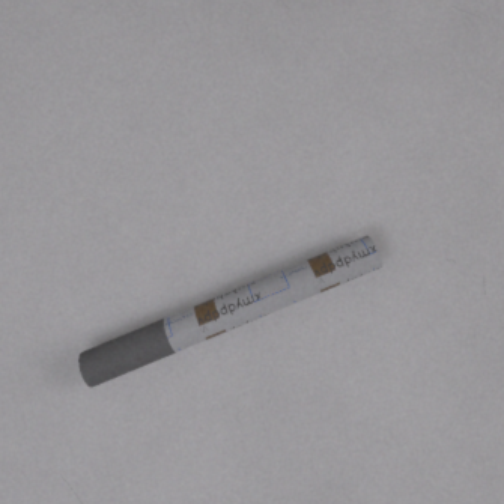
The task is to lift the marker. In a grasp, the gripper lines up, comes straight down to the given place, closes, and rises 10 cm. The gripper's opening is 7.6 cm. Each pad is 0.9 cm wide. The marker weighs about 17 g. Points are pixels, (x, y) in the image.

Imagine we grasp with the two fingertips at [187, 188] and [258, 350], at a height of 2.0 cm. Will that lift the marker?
No
